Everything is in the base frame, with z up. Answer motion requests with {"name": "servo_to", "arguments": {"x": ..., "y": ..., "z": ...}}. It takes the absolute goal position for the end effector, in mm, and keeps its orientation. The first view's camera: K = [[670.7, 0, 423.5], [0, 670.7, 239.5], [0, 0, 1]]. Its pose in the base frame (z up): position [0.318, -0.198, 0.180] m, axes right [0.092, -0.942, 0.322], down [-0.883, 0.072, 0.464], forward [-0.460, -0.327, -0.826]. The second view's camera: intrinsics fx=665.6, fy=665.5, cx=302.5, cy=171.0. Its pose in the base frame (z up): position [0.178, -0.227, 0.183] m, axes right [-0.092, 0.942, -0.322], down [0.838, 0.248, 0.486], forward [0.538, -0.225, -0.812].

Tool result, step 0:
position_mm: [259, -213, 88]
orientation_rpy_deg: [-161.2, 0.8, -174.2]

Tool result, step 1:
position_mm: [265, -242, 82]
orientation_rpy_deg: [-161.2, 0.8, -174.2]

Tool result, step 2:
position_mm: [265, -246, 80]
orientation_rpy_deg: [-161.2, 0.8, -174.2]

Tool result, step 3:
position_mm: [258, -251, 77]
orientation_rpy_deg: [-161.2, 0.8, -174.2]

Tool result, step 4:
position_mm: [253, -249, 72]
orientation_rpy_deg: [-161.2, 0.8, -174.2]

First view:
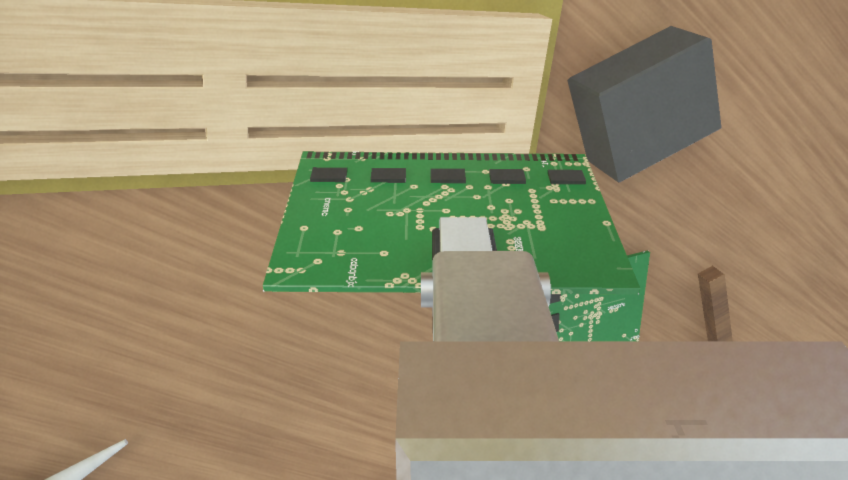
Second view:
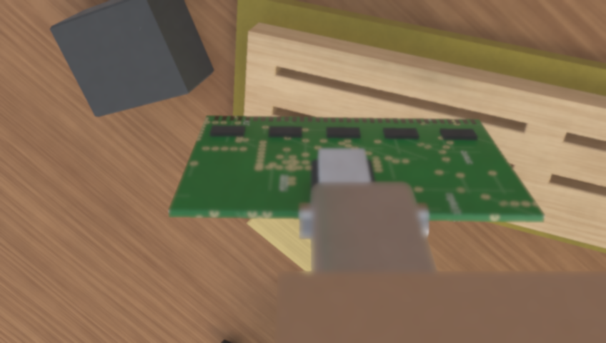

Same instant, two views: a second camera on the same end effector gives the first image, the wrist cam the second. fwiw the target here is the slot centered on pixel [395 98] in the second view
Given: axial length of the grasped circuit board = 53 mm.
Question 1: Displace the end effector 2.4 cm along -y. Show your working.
Now at [253, -249, 72]
Move by [0, -24, 0]
x: 253 + 0 = 253
y: -249 - 24 = -273
z: 72 + 0 = 72
Answer: {"name": "servo_to", "arguments": {"x": 253, "y": -273, "z": 72}}
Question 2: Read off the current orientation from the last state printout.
[-161.2, 0.8, -174.2]
